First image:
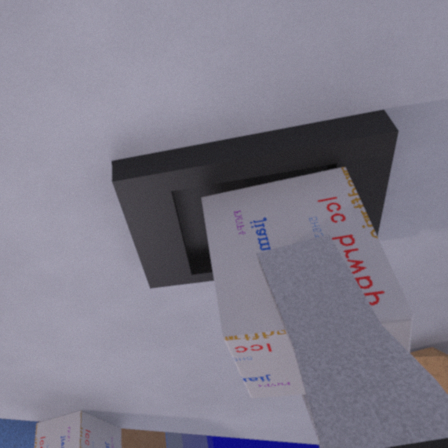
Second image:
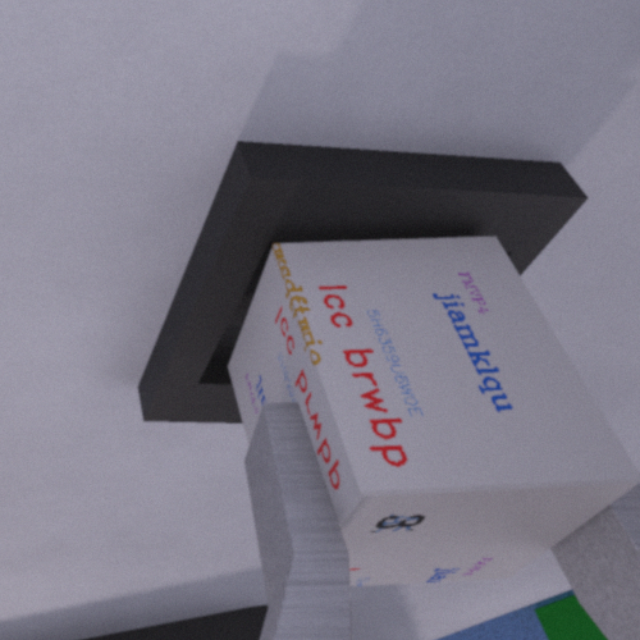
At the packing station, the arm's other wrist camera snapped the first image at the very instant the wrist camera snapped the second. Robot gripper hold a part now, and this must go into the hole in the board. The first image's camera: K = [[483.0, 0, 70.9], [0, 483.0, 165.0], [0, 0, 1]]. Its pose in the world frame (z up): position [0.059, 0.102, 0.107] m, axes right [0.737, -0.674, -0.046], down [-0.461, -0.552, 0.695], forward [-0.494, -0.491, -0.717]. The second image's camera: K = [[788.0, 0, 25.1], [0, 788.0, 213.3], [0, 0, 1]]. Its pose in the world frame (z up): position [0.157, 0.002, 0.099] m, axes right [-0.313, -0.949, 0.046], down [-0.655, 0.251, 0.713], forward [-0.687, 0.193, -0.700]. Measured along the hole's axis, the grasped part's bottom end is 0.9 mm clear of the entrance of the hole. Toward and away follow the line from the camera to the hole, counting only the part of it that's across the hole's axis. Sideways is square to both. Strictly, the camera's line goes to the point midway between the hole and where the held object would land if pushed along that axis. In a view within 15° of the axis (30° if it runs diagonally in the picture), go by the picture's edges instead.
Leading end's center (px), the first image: (278, 222)
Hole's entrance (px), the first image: (254, 226)
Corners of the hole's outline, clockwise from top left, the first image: (171, 191), (337, 163), (328, 257), (191, 275)
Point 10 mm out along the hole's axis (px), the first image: (262, 252)
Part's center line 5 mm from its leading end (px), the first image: (282, 235)
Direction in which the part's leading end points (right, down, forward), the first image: [0.07, -0.71, 0.70]
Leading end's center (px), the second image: (349, 305)
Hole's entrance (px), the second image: (341, 323)
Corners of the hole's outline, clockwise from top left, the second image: (270, 239), (511, 252), (397, 389), (197, 383)
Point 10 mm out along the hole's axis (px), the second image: (358, 367)
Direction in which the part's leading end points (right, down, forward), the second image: [-0.05, -0.73, 0.68]
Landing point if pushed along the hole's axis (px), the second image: (347, 301)
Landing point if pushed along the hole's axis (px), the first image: (277, 219)
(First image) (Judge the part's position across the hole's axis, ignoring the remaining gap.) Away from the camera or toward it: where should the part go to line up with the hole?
Away from it
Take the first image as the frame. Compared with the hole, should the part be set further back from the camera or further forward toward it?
Further back
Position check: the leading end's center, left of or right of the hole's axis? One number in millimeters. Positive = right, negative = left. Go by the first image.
7.1
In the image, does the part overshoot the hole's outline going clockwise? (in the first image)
No.
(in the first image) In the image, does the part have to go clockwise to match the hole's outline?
Yes.
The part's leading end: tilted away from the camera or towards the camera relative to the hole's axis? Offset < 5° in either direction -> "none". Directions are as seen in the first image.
none
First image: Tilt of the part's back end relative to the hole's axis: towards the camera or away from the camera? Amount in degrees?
Away, 0.4°
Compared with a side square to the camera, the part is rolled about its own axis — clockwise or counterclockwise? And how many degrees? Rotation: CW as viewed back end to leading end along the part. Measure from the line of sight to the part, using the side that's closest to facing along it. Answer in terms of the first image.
Clockwise, 2.1°
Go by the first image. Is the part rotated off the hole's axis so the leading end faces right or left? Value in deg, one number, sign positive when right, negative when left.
1.8
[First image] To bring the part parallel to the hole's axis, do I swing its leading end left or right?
Left
